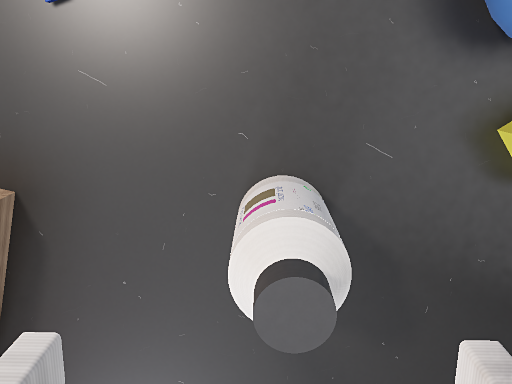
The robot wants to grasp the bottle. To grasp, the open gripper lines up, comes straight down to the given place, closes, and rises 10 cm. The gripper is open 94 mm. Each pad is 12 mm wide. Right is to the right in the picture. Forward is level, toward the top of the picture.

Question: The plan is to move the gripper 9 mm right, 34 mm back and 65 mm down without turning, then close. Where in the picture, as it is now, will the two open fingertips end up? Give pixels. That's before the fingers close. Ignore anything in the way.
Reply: (162, 340) and (407, 345)

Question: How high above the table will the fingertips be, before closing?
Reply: 89 mm

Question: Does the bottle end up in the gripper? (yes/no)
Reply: no
